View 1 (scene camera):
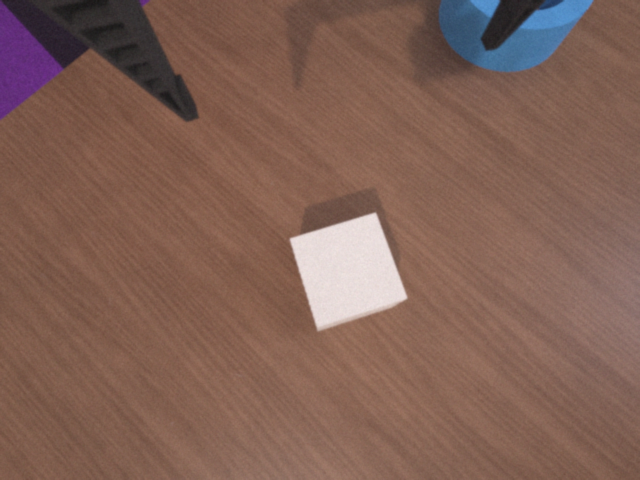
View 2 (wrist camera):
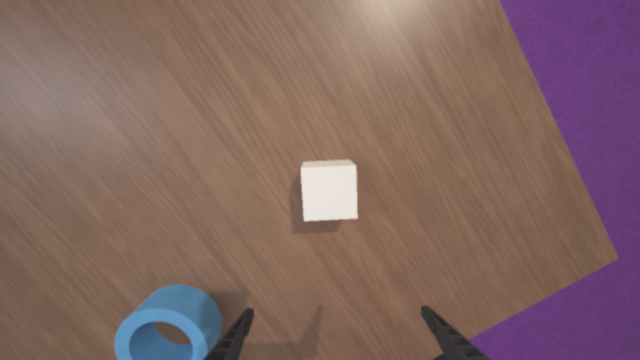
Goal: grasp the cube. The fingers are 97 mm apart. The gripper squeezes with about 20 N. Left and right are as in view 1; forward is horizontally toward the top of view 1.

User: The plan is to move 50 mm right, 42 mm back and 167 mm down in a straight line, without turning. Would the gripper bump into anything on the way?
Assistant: Yes
